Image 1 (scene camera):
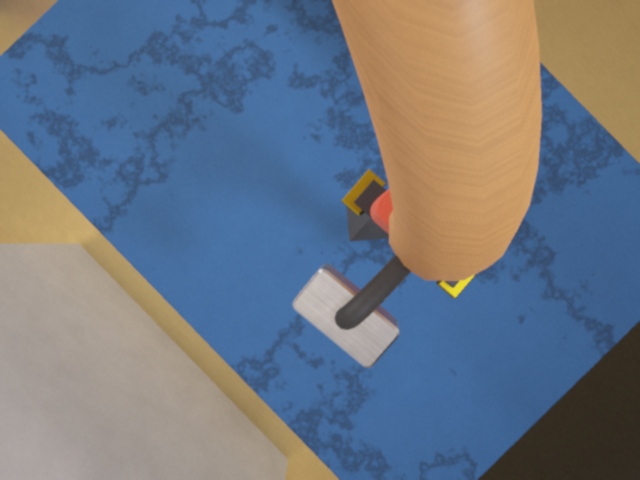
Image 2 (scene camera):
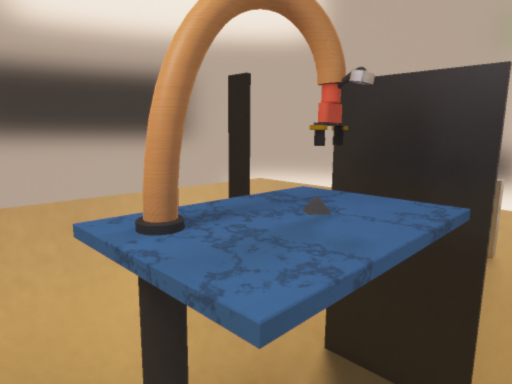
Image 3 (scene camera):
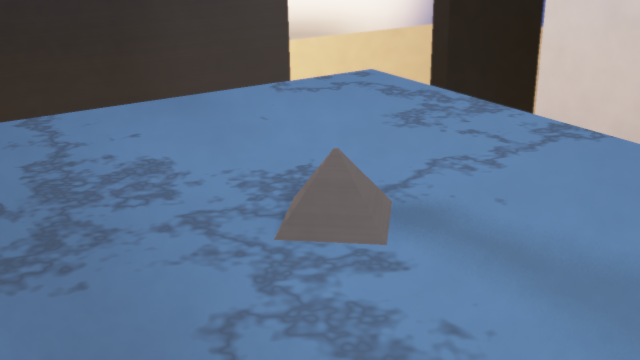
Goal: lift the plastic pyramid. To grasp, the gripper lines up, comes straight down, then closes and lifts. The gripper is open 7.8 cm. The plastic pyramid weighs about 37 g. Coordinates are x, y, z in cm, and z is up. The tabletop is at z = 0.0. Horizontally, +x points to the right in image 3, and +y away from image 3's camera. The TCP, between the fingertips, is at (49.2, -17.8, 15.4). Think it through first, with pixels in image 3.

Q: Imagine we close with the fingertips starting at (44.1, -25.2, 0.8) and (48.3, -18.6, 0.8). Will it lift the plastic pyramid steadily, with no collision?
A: Open fingertips: (211, 247) and (305, 192)
Their height above the table: 0.8 cm
Way in: a finger hits the plastic pyramid at (322, 171).
Answer: No.
